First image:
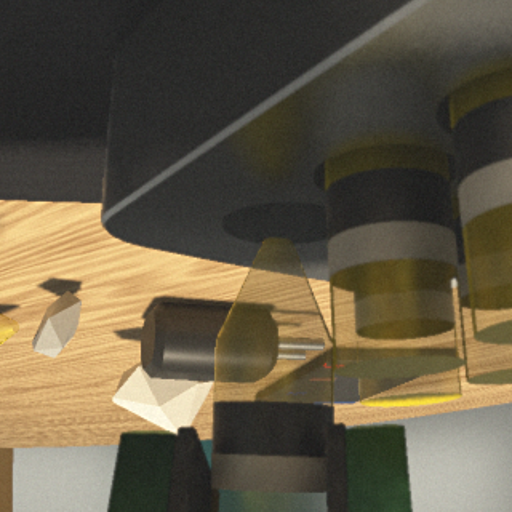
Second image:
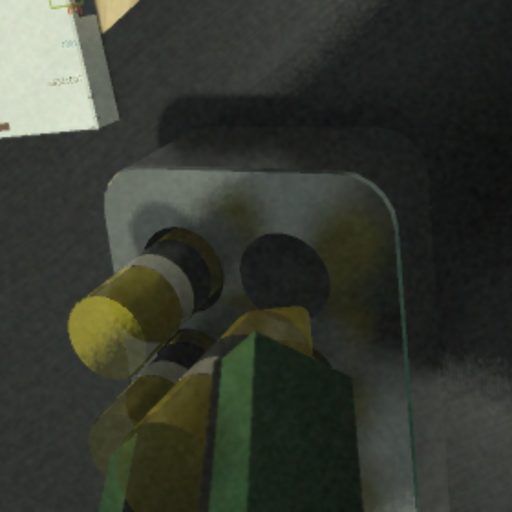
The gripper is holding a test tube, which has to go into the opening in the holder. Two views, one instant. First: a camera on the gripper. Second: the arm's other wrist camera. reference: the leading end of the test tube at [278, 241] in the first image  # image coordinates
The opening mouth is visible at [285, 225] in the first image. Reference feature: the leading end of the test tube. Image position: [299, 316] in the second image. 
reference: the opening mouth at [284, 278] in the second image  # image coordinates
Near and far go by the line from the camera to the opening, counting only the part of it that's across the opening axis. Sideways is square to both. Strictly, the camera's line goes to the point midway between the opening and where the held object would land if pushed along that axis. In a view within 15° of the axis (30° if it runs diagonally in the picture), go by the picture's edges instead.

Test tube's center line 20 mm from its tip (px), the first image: [274, 388]
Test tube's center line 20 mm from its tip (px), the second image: [254, 374]
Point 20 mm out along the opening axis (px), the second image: [237, 337]
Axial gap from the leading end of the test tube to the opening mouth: 4.6 mm
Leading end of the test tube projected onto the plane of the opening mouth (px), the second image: [308, 303]
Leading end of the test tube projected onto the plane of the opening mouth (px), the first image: [277, 209]

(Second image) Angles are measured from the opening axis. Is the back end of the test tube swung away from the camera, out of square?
No

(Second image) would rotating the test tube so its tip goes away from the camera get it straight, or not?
no

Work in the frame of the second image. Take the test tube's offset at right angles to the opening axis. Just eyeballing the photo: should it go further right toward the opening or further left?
It should go further left.

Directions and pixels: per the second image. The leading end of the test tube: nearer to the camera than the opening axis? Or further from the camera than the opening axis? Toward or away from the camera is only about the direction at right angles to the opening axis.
Further
